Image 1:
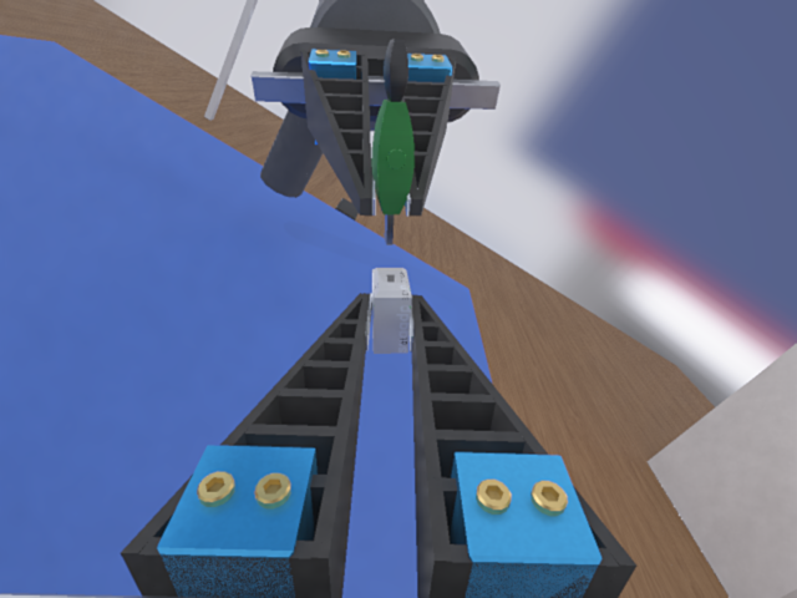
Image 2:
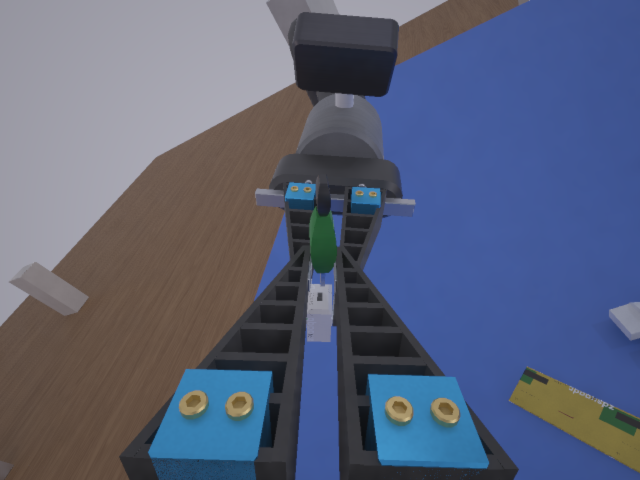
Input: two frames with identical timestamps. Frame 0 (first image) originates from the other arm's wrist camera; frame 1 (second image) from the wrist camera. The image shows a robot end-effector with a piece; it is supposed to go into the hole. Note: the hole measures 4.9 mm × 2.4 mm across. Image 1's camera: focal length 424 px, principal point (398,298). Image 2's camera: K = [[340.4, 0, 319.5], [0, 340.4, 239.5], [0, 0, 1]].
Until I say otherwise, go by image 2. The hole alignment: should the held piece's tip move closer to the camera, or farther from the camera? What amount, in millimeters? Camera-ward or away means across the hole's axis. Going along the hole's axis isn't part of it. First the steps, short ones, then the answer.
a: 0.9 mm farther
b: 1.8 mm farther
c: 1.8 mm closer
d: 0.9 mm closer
Image 2: tip at (322,282), hole at (319,296)
Image 1: tip at (388,242), hole at (391,278)
Let g be the gap along the axis, d the offset away from image 2's camera, and s the offset to the right in image 2
s ≈ 1.0 mm
In image 2 it looks 5.8 mm out along the axis: 0.65 g + 0.76 d = 5.8
In image 1 it looks 10.5 mm out along the axis: 0.88 g - 0.48 d - 0.04 s = 10.5
Solving: g = 11.0 mm, d = -1.8 mm
So: b
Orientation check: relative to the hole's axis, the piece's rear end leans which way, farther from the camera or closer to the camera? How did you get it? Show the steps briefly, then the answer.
If it were straight, the piece would be seen about 43° from end-on
It's seen about 40° from end-on
Its rear end leans 43 - 40 = 3° closer to the camera, so its tip points farther from the camera
So: closer
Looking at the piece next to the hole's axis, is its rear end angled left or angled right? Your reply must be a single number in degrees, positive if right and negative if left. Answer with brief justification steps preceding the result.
Tip at (322,282)
50 mm back along its center line: (323,181)
If it were straight, that would be at (325,177)
The difference has a component of 1.9 px left
At about 3.1 px/mm, that's 1.9 / 3.1 = 0.6 mm
Its rear end leans asin(0.6 / 50) = 1° that way, so its tip points right
So: -1
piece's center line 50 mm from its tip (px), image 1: (396,44)
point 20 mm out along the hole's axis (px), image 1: (393,215)
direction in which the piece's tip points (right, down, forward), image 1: [-0.05, 0.87, 0.48]
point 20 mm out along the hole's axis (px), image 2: (320,264)
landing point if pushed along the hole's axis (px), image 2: (322,299)
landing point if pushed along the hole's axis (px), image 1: (387,275)
